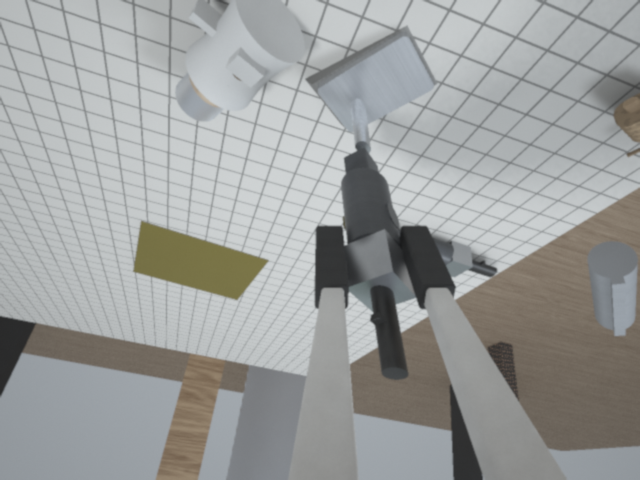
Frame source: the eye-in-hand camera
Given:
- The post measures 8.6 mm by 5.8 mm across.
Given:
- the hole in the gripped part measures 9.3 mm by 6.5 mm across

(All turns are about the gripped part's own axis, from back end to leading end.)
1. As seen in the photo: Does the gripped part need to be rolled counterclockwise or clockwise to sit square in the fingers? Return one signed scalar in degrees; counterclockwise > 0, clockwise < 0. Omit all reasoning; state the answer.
-32
